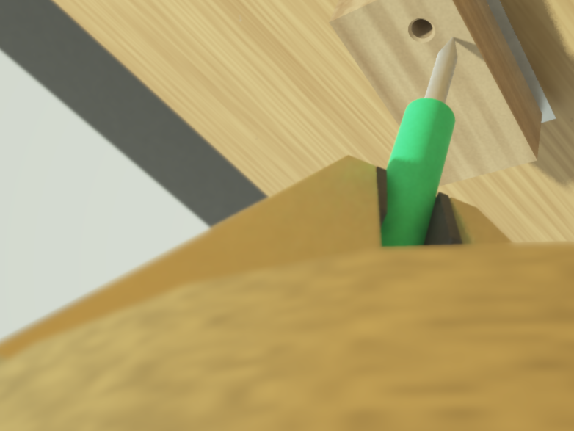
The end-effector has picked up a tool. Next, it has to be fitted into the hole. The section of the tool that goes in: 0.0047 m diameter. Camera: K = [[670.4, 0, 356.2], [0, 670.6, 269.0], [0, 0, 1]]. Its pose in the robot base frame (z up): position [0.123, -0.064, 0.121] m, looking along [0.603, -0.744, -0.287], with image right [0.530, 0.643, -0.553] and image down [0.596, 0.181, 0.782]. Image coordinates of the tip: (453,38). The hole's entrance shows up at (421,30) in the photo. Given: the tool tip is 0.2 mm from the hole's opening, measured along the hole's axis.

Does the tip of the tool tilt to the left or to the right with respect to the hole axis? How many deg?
right, 1 degree
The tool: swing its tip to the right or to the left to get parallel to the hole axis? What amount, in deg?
left, 1 degree
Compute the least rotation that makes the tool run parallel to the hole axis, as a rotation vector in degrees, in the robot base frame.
[-2, -1, 0]
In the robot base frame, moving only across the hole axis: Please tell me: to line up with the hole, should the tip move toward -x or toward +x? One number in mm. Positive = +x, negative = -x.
-4.8
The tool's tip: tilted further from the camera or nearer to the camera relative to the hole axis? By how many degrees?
nearer, 2 degrees
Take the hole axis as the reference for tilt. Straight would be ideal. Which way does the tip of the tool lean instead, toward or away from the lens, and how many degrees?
Toward the lens, 2°
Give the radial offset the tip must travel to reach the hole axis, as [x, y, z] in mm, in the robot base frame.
[-4.8, -5.4, 2.5]
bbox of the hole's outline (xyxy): [410, 20, 432, 40]
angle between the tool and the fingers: 34 degrees
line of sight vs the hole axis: 35 degrees
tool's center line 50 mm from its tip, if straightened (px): (414,191)
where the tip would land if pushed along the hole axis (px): (453,37)
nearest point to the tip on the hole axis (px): (421,30)
